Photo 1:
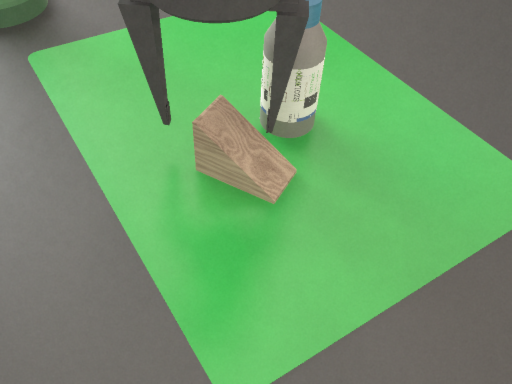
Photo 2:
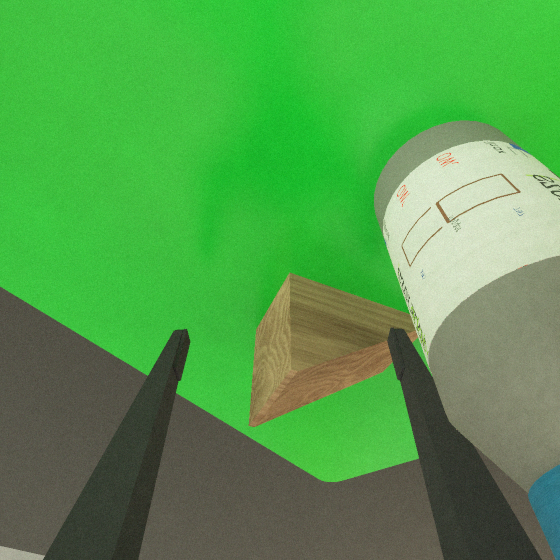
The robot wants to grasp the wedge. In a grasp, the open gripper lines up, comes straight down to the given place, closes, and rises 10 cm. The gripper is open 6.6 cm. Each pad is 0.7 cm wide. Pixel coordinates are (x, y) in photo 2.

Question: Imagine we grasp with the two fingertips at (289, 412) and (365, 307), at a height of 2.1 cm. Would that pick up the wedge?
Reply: Yes
